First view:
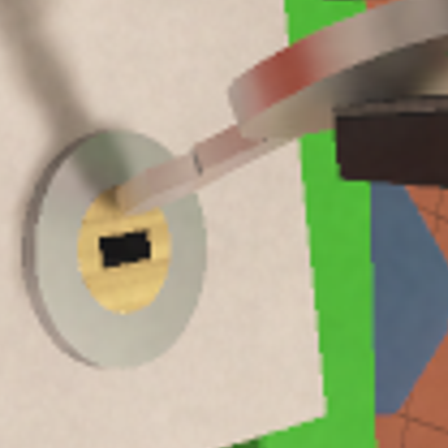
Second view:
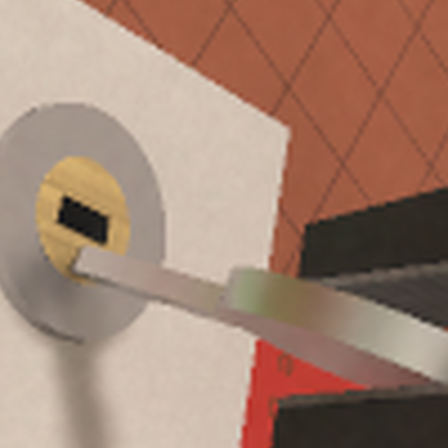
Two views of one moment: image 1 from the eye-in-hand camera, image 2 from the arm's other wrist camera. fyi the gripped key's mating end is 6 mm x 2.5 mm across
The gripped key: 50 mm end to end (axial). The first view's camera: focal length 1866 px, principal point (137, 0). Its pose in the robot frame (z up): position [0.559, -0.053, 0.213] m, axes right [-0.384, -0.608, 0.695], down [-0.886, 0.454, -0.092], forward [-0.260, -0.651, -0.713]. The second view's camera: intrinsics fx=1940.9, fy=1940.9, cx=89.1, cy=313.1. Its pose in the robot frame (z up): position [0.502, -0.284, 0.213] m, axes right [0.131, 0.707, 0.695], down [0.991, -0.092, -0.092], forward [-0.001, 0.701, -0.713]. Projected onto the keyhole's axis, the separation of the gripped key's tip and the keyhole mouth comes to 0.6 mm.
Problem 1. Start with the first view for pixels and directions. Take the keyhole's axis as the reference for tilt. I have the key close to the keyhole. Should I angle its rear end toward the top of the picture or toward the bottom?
Bottom

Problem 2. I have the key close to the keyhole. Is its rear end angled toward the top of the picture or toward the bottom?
Top

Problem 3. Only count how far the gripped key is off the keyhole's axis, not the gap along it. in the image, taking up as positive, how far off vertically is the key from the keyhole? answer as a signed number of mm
+4.2 mm

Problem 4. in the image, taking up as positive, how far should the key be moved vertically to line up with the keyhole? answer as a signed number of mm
-4.2 mm

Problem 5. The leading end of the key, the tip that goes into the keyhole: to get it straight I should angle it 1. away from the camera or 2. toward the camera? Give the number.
2

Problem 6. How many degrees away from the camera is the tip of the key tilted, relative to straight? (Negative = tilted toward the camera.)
6°
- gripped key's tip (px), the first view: (125, 204)
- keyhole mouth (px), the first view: (125, 248)
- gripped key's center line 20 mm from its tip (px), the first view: (260, 132)
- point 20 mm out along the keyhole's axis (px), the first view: (284, 249)
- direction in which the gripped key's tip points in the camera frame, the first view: [-0.59, 0.39, 0.71]
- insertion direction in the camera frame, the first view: [-0.70, 0.09, 0.71]
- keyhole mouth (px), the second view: (83, 220)
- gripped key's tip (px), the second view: (79, 261)
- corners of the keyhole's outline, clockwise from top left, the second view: (61, 193), (110, 218), (105, 247), (56, 222)
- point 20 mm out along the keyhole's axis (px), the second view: (245, 190)
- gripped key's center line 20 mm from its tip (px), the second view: (232, 308)
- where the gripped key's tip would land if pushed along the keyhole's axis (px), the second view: (75, 262)
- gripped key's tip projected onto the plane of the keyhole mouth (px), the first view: (121, 204)
